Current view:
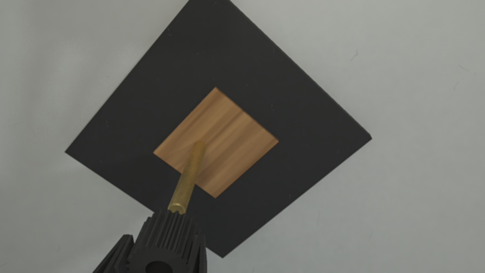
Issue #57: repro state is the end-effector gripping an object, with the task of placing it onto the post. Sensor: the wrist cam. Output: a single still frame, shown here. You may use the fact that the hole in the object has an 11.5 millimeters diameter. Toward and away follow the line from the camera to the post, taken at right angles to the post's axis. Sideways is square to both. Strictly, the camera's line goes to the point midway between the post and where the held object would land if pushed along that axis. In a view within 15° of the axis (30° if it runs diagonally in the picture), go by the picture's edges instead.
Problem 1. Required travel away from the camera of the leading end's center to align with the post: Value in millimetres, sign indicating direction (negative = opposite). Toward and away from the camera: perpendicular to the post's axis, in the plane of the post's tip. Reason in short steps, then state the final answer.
Leading end at [172, 233], post at [176, 211]
Gap along the axis ≈ 16.8 mm
Pushed straight on, it lands at [180, 209]
Its miss has a component of 2.6 px nearer to the camera
Scale that way ≈ 1.49 px/mm
Offset = 2.6 / 1.49 = 1.7 mm
=> 1.7
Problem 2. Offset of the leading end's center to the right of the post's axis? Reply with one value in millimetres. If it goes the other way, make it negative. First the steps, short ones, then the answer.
Leading end at [172, 233], post at [176, 211]
Gap along the axis ≈ 16.8 mm
Pushed straight on, it lands at [180, 209]
Its miss has a component of 3.4 px to the right
Scale that way ≈ 1.95 px/mm
Offset = 3.4 / 1.95 = 1.7 mm
=> 1.7
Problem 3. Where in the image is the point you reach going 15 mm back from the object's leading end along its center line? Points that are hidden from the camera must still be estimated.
[163, 257]
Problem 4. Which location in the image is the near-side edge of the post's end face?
[178, 205]
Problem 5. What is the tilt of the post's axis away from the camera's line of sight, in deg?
43
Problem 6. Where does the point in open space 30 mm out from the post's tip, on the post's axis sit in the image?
[159, 256]
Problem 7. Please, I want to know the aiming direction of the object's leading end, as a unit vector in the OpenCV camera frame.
[0.00, -0.42, 0.91]
